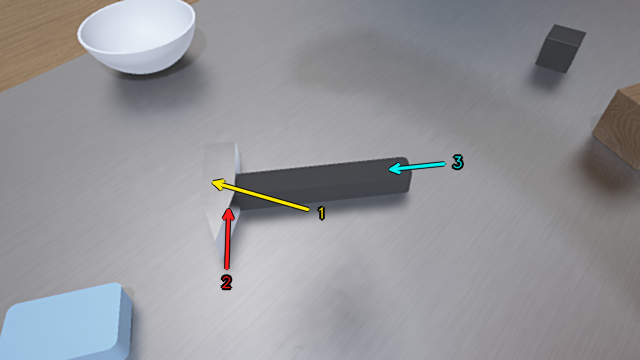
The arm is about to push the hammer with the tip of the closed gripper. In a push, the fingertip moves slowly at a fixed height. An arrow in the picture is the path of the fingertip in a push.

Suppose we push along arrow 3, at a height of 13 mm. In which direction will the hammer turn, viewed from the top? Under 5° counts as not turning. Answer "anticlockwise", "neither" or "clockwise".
neither
